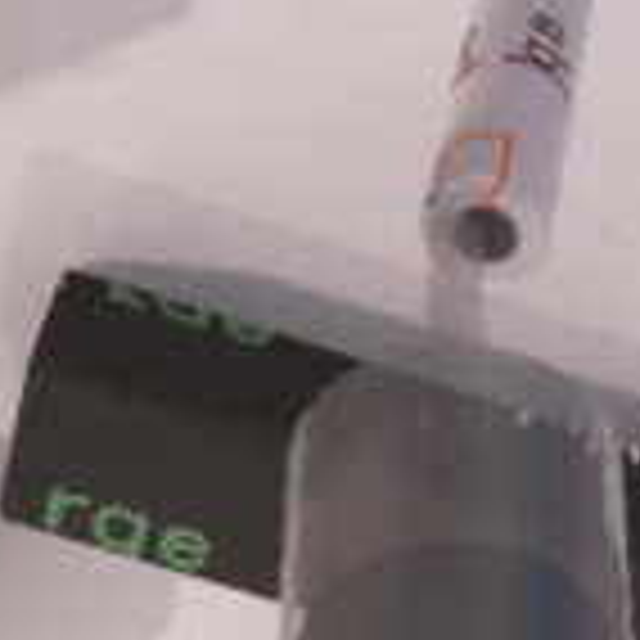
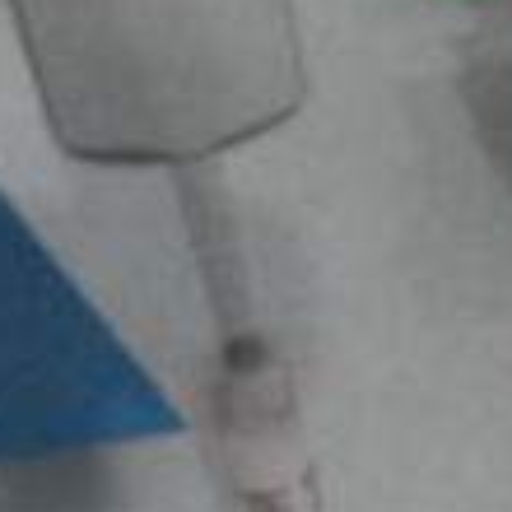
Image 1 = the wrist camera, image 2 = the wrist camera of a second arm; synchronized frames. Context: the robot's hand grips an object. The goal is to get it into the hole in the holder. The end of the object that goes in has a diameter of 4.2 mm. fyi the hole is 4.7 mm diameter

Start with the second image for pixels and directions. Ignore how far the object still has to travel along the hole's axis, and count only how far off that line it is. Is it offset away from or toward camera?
Toward
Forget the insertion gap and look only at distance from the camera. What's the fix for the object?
Move it away from the camera.
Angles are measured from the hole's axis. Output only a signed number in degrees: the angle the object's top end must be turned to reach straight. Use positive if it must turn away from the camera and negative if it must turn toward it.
-7
